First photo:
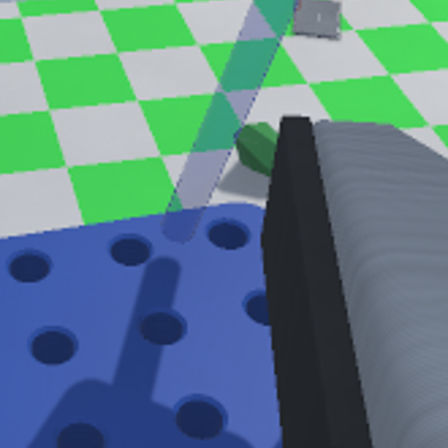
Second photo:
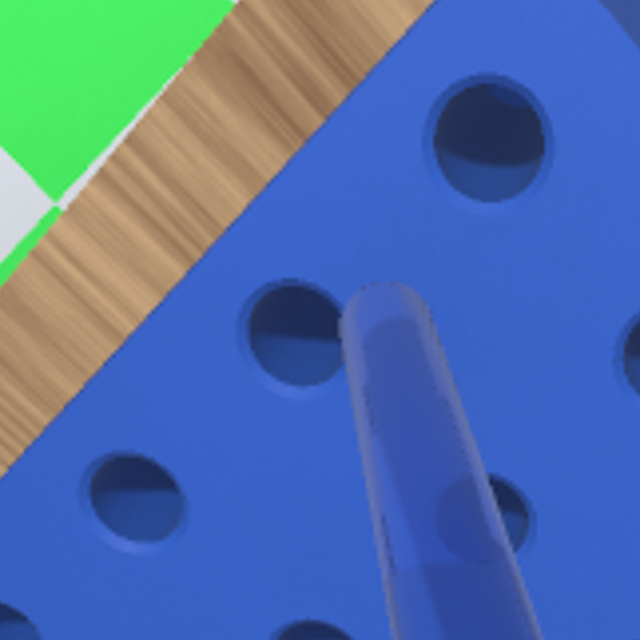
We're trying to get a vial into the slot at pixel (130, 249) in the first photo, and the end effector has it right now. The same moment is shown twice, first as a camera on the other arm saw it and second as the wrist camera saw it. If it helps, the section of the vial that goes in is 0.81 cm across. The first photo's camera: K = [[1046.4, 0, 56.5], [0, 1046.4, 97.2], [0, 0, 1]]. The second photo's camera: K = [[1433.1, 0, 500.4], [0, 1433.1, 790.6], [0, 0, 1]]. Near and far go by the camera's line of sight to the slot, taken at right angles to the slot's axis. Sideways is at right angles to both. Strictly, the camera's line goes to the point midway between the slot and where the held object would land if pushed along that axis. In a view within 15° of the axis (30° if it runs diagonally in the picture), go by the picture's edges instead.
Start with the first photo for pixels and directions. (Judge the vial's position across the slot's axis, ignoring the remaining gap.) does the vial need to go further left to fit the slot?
yes

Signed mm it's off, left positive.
-10.6 mm

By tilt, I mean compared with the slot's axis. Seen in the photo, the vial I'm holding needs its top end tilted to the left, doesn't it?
Yes

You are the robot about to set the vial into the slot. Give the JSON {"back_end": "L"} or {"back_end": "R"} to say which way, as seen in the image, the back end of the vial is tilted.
{"back_end": "R"}

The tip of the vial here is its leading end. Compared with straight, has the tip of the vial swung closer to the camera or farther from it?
farther

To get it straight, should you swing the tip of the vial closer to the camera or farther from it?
closer

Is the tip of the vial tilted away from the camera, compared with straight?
Yes
